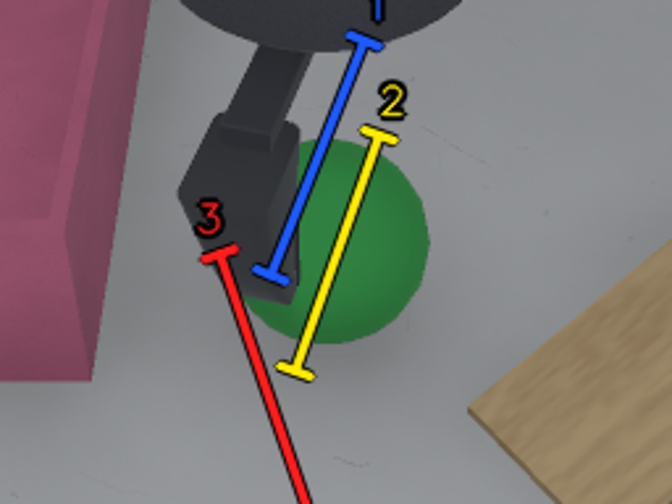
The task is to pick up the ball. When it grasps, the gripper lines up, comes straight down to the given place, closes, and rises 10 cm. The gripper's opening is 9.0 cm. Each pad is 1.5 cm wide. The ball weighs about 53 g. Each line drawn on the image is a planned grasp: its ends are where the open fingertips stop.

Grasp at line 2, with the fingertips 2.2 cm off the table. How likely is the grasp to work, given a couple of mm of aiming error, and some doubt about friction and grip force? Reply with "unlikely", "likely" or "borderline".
likely
